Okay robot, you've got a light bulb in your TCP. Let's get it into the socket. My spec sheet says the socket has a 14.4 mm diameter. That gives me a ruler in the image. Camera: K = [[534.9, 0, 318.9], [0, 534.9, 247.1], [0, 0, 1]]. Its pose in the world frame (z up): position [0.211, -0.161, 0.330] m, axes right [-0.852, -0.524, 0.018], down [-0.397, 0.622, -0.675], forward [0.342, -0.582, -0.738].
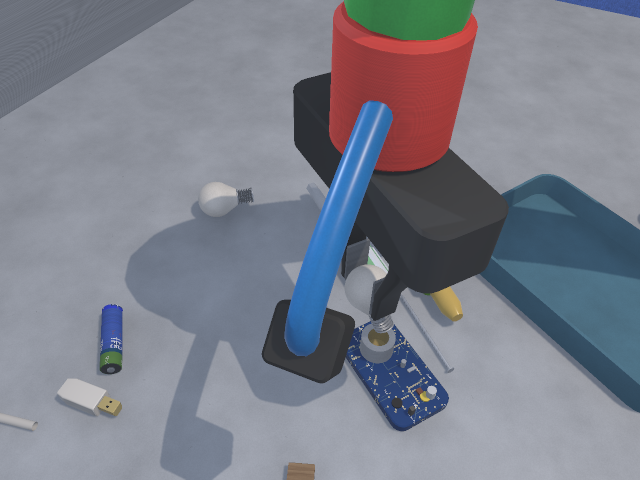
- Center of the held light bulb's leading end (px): [384, 327]
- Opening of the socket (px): [378, 336]
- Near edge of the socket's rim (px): [376, 345]
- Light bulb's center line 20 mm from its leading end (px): [374, 302]
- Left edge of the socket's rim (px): [368, 334]
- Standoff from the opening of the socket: 8.6 mm
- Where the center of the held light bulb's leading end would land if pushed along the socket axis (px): [383, 334]
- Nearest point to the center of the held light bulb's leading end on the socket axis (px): [379, 329]

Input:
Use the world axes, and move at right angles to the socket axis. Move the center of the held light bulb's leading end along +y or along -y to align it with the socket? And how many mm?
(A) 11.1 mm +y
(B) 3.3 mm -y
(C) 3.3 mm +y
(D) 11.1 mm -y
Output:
C

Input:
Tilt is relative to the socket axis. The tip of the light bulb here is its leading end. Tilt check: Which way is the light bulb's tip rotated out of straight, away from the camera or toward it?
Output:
The tip is rotated 19° toward the camera.

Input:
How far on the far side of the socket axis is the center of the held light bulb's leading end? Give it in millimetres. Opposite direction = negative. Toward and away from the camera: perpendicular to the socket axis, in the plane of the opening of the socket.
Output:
2.6

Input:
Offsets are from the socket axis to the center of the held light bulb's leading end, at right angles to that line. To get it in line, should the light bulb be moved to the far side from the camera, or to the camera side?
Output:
To the camera side, 2.6 mm.

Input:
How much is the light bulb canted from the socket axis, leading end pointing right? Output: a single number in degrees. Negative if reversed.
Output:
28

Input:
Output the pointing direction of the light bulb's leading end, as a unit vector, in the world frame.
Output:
[-0.53, 0.12, -0.84]

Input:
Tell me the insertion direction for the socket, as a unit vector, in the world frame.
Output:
[0.00, 0.00, -1.00]

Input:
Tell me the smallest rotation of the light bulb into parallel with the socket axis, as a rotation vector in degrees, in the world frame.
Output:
[-7, -32, 0]
